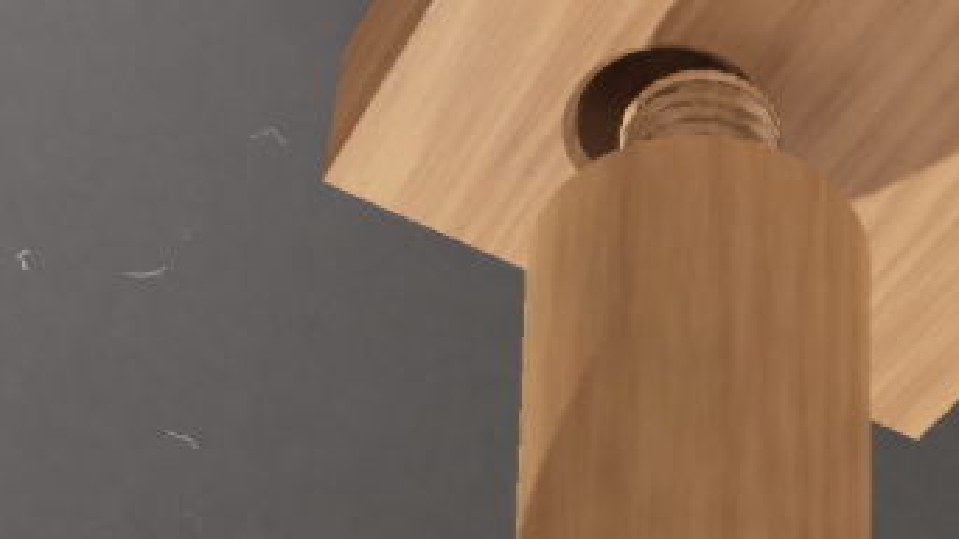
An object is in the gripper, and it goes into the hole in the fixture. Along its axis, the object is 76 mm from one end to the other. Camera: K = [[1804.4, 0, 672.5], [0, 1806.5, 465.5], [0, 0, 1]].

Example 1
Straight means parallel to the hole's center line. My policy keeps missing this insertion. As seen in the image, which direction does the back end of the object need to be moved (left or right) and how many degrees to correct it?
Right, 3 degrees
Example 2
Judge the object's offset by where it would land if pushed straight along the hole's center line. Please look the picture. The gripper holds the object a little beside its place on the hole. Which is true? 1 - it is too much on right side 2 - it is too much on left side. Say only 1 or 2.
1
